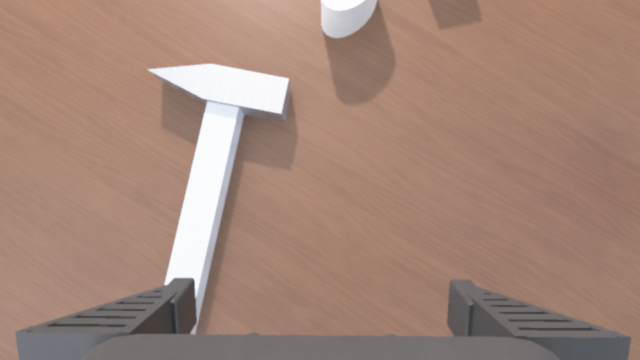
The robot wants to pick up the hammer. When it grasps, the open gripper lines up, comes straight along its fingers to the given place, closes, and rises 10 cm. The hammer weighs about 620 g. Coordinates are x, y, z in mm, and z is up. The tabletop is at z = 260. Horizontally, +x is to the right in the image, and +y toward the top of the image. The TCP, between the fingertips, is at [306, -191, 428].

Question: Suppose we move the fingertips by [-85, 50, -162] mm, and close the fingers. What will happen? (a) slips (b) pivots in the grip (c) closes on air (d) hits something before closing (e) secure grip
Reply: b

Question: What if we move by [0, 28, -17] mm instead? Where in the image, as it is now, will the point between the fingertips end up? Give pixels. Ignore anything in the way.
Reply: [321, 227]

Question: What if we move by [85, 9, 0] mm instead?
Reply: [541, 276]

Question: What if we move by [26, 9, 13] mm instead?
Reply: [395, 284]

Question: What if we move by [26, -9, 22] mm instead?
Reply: [400, 346]

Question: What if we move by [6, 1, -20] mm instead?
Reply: [334, 288]

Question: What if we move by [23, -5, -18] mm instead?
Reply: [374, 305]

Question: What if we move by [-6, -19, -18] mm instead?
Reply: [308, 337]
